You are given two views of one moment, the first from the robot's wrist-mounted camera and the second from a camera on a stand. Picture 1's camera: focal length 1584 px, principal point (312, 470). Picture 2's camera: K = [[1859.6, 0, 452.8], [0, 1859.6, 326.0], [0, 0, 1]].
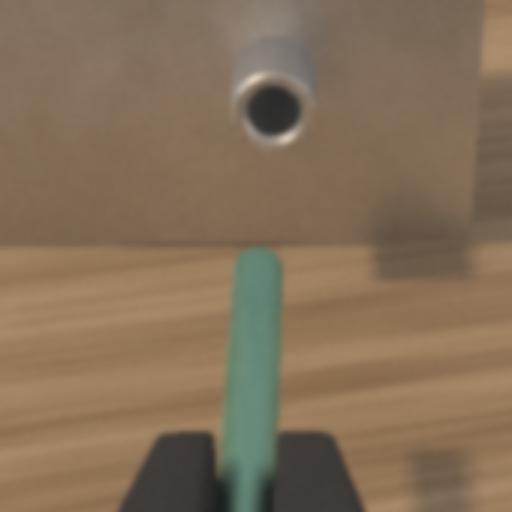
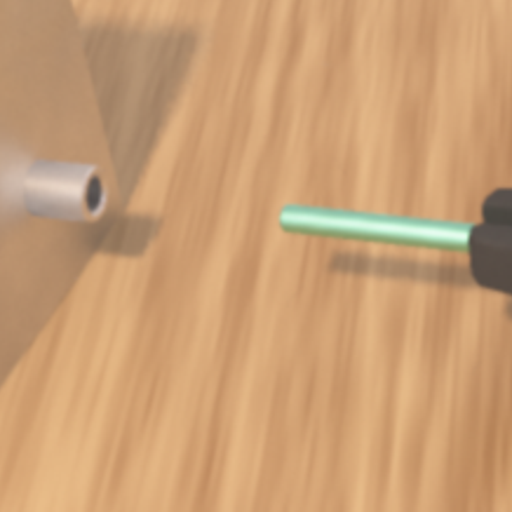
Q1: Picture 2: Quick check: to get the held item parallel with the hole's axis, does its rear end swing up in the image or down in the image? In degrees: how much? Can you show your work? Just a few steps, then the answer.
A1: Tip at (284, 217)
30 mm back along its center line: (435, 234)
If it were straight, that would be at (435, 234)
The difference has a component of 0.0 px up in the image
At about 5.44 px/mm, that's 0.0 / 5.44 = 0.0 mm
Its rear end leans asin(0.0 / 30) = 0° that way
Answer: 0°
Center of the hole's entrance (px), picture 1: (273, 114)
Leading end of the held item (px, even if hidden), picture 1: (258, 267)
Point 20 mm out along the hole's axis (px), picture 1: (270, 185)
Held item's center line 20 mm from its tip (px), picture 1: (253, 367)
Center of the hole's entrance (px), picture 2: (96, 194)
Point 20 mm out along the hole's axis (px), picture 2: (190, 204)
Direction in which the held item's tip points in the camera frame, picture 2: [-0.95, -0.12, 0.28]
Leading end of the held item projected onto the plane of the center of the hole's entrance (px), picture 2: (94, 196)
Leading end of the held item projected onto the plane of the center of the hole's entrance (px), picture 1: (266, 114)
